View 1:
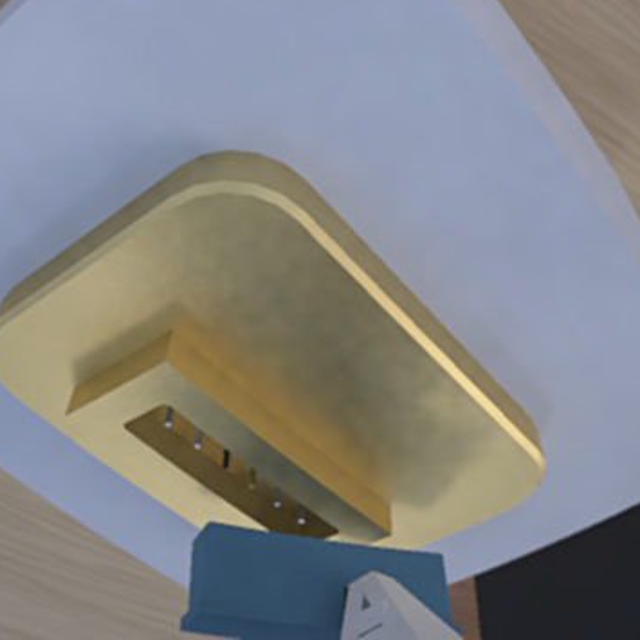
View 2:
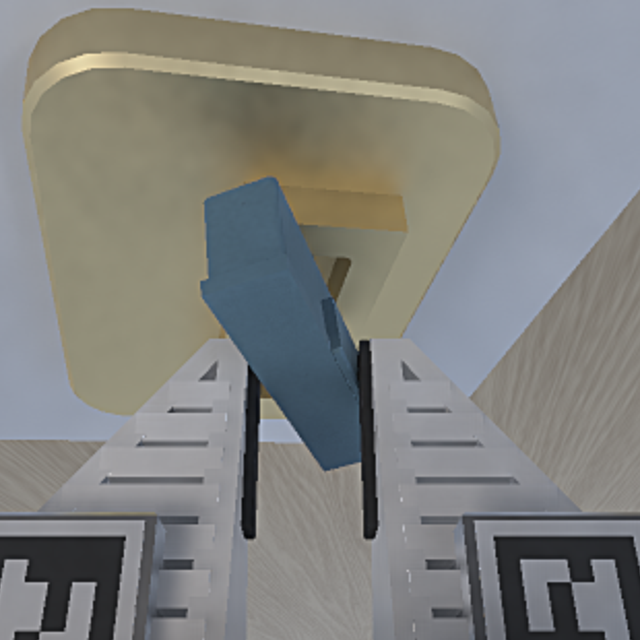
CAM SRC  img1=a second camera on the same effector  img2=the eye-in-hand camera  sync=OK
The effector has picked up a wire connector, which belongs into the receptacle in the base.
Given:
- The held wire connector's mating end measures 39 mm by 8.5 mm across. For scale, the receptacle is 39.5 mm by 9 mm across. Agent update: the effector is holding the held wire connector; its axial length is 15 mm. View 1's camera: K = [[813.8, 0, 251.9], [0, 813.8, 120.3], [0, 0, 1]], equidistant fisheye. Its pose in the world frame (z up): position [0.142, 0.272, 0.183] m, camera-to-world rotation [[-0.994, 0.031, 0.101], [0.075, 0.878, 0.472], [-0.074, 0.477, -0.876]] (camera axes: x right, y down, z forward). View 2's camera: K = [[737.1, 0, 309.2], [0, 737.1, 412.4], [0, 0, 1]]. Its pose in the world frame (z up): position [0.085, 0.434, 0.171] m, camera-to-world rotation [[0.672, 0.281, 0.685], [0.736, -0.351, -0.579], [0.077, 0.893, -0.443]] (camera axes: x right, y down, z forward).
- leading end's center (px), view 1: (321, 551)
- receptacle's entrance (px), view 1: (237, 484)
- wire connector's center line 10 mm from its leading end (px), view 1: (324, 609)
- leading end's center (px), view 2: (296, 296)
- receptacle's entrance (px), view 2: (292, 338)
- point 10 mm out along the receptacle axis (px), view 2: (297, 396)
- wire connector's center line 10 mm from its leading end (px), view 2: (305, 358)
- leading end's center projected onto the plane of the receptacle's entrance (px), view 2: (293, 269)
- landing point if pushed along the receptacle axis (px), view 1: (322, 527)
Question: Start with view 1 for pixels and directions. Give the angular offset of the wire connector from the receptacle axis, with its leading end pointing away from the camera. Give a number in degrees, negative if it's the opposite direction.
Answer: -6
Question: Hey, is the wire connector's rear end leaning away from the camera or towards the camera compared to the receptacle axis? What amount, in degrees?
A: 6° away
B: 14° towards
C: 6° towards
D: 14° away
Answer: A
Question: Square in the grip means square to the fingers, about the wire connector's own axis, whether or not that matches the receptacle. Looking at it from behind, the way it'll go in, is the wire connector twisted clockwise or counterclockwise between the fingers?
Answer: counterclockwise
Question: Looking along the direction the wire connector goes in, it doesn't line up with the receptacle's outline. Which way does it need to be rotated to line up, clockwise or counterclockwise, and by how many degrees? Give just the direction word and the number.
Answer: clockwise 29
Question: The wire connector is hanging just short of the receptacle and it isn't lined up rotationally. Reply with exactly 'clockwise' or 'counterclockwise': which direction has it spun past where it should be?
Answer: counterclockwise
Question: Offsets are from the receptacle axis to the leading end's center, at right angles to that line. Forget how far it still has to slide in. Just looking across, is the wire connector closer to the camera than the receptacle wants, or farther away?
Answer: farther away
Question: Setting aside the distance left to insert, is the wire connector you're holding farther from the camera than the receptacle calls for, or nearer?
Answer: Farther
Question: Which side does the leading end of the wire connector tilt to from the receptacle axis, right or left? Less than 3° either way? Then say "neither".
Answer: left
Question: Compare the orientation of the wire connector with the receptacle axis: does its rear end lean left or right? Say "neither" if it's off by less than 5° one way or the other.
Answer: neither
